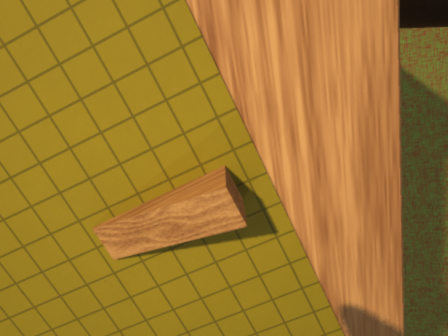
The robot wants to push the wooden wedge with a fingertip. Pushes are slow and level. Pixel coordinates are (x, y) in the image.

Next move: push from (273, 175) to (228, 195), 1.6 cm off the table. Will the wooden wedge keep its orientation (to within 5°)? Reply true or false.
true
